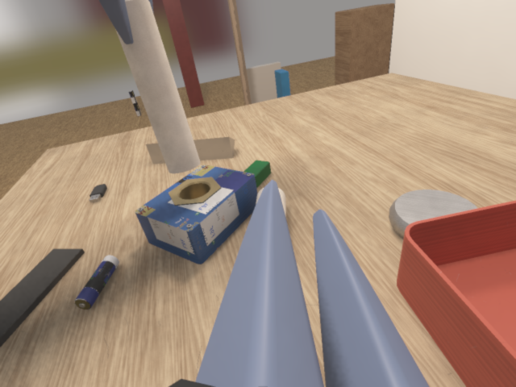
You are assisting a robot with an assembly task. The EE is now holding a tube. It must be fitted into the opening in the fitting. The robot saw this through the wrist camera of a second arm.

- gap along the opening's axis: 3.1 cm
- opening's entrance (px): [194, 190]
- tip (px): [184, 166]
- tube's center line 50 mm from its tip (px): [167, 116]
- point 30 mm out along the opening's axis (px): [186, 164]
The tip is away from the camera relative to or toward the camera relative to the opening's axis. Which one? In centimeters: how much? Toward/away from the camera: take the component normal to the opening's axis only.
toward, 0.6 cm
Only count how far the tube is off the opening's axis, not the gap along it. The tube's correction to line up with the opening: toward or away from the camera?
Away
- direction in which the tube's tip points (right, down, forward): [0.21, 0.88, 0.42]
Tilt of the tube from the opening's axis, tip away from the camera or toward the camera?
toward
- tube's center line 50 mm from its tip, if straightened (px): [169, 116]
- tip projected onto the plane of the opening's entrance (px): [192, 193]
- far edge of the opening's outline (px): [192, 183]
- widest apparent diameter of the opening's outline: 32 px
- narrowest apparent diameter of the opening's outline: 15 px
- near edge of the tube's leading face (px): [185, 171]
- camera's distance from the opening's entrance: 31.3 cm
